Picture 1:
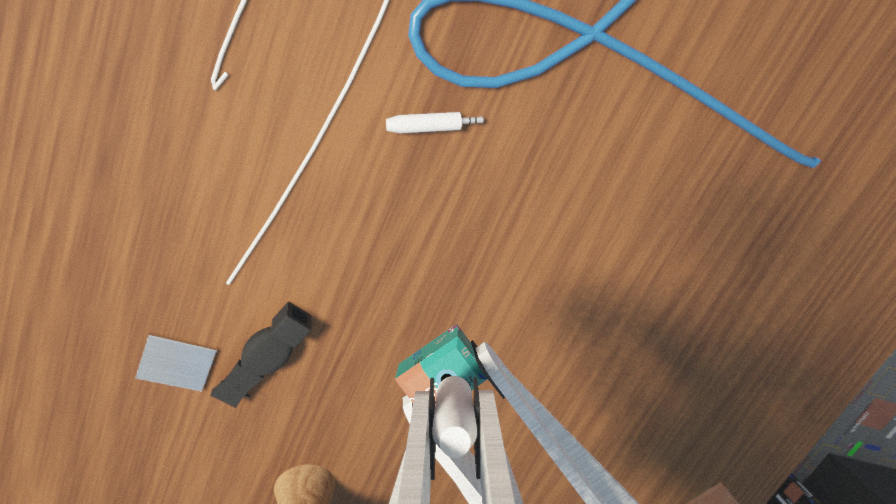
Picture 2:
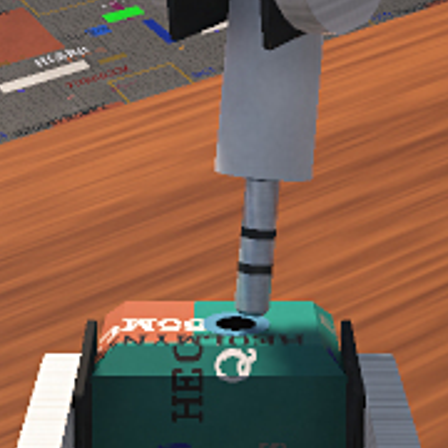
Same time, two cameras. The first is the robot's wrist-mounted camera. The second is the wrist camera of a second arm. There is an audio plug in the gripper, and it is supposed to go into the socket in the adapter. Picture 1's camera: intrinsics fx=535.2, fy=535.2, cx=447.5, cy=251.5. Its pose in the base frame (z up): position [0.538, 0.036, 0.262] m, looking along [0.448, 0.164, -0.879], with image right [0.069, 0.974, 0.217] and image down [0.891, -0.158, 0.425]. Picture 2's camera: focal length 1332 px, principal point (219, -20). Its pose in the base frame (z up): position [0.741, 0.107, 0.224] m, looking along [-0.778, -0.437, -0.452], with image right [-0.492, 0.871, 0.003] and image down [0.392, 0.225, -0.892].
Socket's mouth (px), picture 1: (447, 379)
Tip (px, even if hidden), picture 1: (453, 382)
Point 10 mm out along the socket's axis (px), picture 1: (447, 392)
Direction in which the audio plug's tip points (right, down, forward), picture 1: [0.01, 0.02, 1.00]
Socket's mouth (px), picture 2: (235, 323)
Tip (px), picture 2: (251, 314)
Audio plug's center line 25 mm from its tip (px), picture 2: (272, 66)
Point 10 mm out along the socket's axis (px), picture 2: (235, 227)
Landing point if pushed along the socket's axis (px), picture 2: (251, 328)
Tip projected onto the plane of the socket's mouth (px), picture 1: (453, 380)
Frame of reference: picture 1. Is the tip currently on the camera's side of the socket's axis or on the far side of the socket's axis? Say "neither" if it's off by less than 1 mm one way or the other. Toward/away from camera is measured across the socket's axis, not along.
neither
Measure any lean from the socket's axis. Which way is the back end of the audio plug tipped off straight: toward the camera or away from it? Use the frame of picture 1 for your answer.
The back end is tipped toward the camera.
